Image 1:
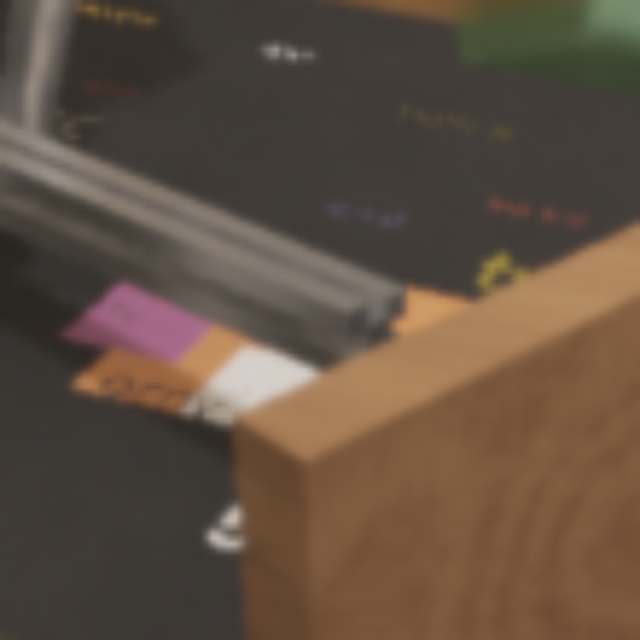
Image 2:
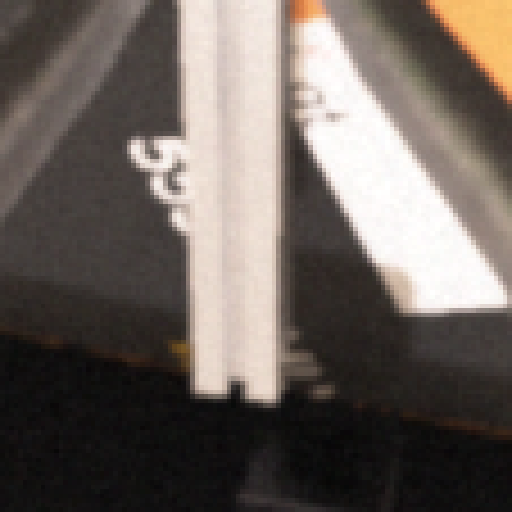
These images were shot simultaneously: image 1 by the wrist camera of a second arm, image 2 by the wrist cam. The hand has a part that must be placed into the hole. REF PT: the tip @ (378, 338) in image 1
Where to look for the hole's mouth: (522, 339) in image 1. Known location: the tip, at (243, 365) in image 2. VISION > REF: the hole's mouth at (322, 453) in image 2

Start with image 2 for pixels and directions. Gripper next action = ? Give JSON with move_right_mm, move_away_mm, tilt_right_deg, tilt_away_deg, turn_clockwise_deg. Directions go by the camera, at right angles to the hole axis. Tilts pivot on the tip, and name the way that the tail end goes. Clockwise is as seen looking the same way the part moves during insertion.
{"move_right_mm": 10.4, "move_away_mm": -3.6, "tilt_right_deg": 1, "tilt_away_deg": -4, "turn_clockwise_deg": 5}
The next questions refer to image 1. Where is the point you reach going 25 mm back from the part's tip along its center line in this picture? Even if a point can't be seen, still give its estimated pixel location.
(243, 279)
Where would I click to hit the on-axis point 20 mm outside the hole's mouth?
(411, 280)
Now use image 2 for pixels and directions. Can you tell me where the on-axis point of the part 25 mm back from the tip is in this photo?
(240, 229)
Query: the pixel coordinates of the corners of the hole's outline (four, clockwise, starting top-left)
(292, 412), (370, 428), (354, 494), (273, 478)
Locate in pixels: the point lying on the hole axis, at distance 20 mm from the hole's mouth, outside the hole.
(328, 365)
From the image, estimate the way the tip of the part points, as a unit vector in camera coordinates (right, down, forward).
[0.00, 0.83, 0.55]
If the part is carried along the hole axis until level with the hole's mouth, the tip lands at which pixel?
(242, 426)
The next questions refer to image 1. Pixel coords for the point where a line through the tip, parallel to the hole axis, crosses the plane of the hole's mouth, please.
(458, 382)
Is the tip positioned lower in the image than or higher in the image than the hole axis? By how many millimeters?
8.3 mm lower
